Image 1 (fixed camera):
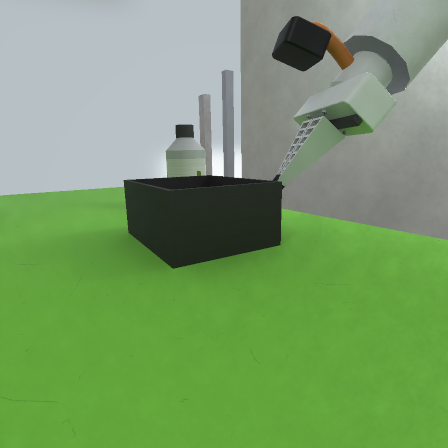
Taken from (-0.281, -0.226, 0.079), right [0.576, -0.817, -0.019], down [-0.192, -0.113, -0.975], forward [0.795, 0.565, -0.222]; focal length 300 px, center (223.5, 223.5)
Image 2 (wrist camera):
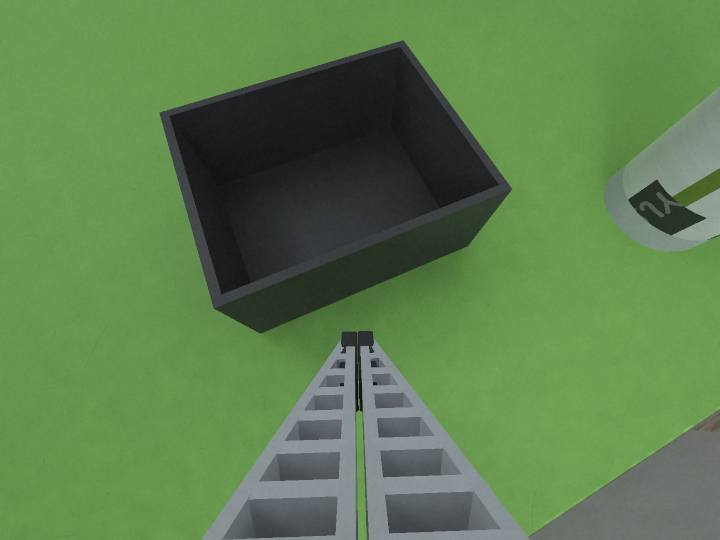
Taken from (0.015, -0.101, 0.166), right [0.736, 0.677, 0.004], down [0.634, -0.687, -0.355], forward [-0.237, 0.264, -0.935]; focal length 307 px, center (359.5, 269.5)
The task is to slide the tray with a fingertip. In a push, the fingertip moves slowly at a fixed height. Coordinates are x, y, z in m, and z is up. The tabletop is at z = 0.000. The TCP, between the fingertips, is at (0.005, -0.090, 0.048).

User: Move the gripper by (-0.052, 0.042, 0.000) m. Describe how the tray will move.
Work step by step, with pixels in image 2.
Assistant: The push goes from (357, 344) to (336, 196).
In image 2, it goes mostly up.
The center of mass is at (332, 194). Projected to the push's height, it's at (328, 162).
The push's line passes through the center of mass.
Pushing up, through the center of mass, slides it with almost no turn.
Answer: It slides along with almost no turn.

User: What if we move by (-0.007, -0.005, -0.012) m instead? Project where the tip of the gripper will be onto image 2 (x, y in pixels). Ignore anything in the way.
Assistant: (337, 344)

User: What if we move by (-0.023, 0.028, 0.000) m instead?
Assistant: (363, 255)

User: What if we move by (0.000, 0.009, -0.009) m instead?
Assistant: (372, 329)

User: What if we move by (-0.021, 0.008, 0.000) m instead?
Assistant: (333, 292)
